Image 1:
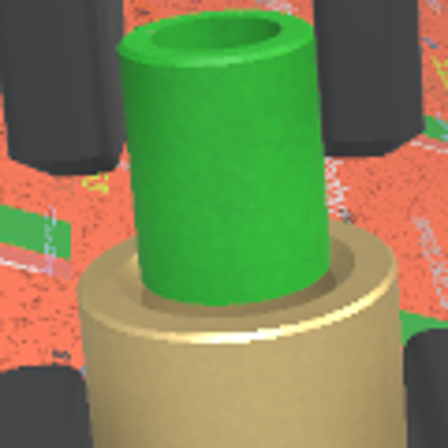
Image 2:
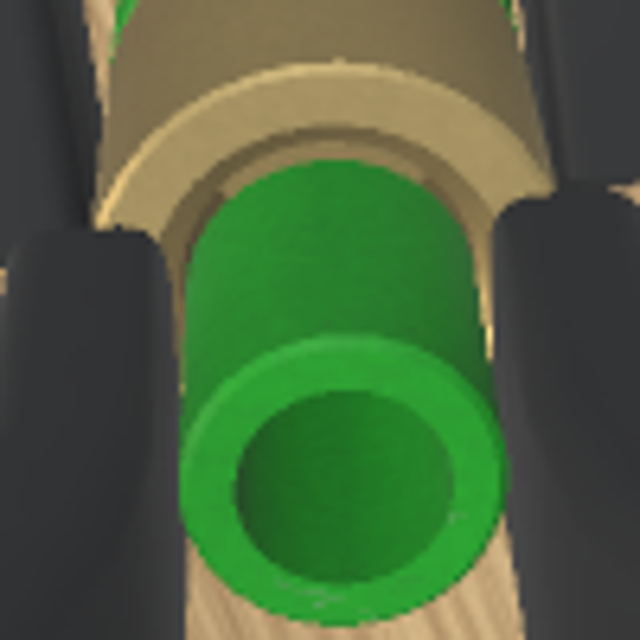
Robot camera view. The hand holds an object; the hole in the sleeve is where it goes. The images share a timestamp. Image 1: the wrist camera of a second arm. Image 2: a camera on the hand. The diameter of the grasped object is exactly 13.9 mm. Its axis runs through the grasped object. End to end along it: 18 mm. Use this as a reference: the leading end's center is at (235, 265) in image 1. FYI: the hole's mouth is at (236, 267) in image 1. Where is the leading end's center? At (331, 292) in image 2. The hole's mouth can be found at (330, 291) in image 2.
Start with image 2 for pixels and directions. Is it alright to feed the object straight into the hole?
Yes. It's lined up and straight, so push it straight in.
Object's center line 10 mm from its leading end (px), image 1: (224, 135)
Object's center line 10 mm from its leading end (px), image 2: (338, 397)
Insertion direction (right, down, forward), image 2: [-0.07, -0.29, 0.95]
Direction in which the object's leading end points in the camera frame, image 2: [-0.06, -0.29, 0.95]
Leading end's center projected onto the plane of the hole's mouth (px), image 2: (331, 291)
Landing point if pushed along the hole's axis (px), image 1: (235, 267)
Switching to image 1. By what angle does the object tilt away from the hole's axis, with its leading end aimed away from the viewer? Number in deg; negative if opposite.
0
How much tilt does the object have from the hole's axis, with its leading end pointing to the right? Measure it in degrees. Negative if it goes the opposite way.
0
